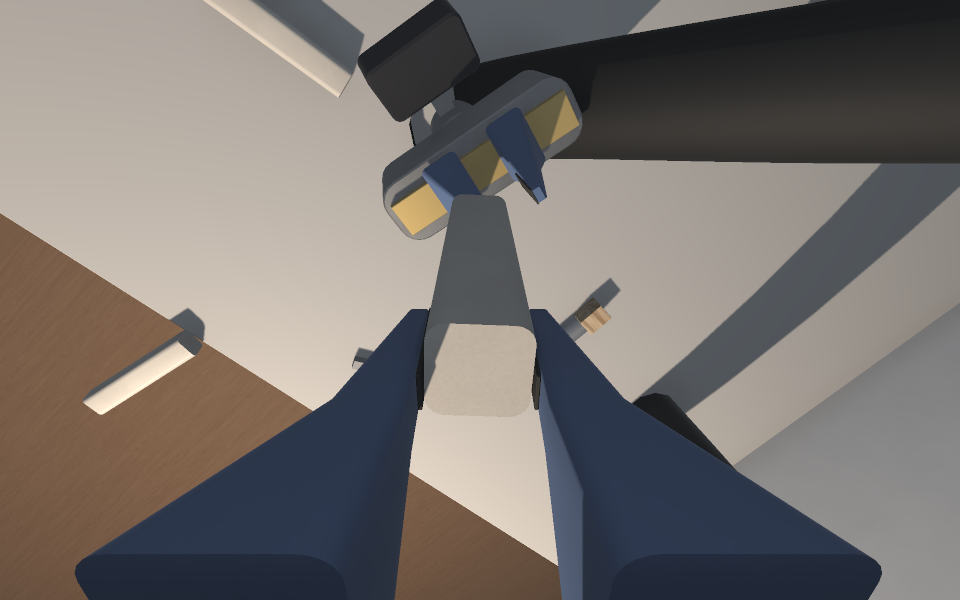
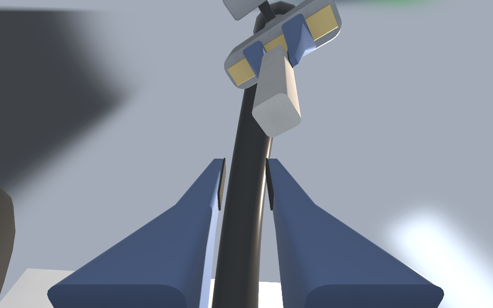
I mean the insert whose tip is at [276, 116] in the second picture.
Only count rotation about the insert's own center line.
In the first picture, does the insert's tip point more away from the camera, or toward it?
Away

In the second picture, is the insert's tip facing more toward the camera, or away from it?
Toward

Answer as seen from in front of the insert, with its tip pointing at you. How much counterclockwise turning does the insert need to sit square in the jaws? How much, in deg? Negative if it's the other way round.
-2
